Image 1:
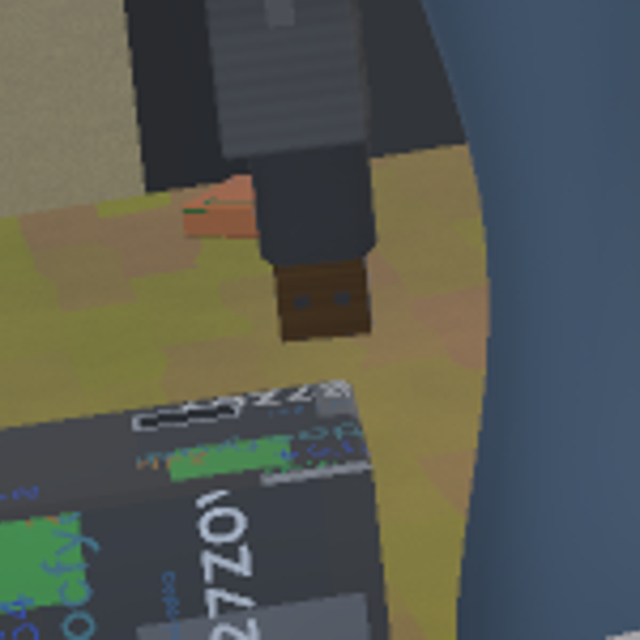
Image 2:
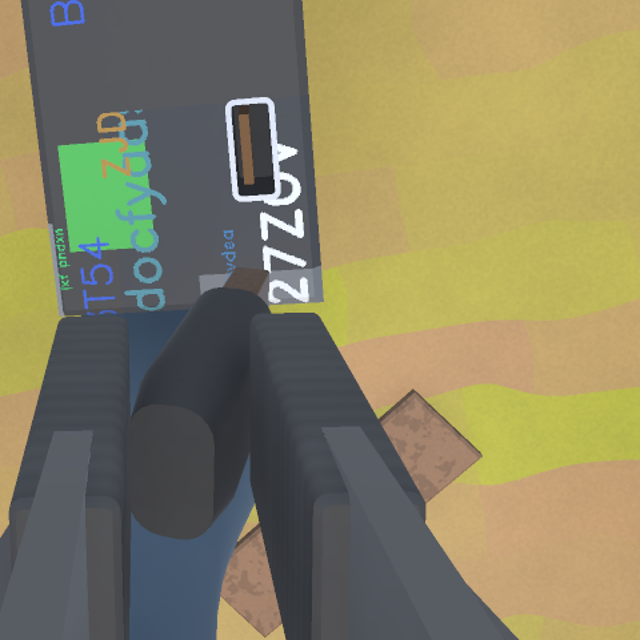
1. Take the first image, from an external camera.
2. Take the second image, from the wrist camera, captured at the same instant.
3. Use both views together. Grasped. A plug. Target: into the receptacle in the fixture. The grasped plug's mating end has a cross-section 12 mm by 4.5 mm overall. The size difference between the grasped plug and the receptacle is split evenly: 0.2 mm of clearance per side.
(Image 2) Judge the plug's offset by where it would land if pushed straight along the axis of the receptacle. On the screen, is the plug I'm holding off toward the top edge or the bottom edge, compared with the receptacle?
bottom
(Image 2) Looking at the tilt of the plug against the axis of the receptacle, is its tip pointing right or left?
Right
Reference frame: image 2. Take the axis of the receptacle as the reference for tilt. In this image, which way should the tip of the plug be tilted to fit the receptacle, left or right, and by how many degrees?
Left, 10 degrees
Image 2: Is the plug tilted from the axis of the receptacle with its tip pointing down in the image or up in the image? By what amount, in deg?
1° up
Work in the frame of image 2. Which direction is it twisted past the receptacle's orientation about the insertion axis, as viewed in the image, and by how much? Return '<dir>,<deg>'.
clockwise,6
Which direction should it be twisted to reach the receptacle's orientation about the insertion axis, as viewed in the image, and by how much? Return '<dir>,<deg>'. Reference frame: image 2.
counterclockwise,6
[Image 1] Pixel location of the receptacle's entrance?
[186, 416]
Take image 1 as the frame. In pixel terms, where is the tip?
[326, 331]
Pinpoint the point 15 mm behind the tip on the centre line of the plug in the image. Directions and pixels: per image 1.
[316, 228]
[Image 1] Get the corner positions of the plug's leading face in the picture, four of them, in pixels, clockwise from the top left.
[282, 328], [372, 319], [372, 335], [280, 343]
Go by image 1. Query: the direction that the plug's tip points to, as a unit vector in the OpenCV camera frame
[0.06, 0.96, 0.28]
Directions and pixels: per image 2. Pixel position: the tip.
[250, 312]
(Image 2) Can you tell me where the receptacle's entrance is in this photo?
[253, 150]
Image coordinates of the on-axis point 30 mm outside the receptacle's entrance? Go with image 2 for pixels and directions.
[254, 201]
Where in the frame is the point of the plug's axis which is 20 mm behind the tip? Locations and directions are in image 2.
[217, 379]
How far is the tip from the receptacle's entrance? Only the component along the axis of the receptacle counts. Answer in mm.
9.2 mm
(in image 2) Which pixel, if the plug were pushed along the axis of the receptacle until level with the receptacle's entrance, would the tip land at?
[250, 289]
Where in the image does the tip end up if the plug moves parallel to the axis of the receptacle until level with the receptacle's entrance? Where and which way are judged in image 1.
[334, 399]
